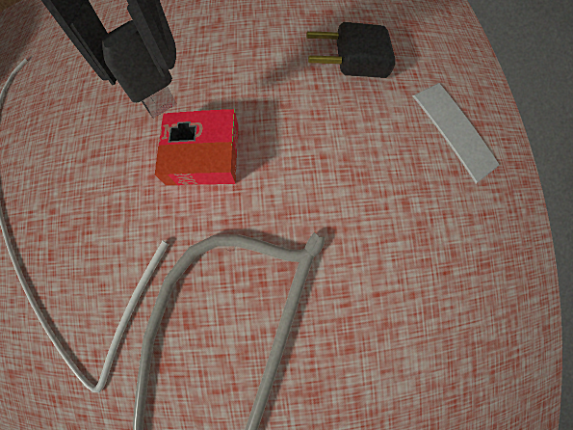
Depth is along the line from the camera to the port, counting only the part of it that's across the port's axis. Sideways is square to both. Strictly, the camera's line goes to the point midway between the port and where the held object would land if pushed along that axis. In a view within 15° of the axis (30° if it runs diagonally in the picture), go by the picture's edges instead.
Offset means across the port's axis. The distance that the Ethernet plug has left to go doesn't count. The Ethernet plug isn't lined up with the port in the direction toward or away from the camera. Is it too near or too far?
Too far
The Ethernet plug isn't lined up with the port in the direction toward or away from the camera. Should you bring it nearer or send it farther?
Nearer
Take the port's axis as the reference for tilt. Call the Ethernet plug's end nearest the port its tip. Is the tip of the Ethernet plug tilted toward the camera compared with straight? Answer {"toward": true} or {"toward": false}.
{"toward": true}
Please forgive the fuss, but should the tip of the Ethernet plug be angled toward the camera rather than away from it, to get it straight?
No
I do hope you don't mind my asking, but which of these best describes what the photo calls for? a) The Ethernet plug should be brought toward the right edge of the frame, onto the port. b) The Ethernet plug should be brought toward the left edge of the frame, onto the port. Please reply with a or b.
a
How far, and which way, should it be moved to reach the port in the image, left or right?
1.3 mm right
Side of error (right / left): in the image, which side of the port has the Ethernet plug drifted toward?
Left
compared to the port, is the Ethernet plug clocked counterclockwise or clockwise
counterclockwise
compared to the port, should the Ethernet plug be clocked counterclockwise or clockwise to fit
clockwise
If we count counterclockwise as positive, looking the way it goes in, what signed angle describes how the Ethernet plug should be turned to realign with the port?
-30.7°
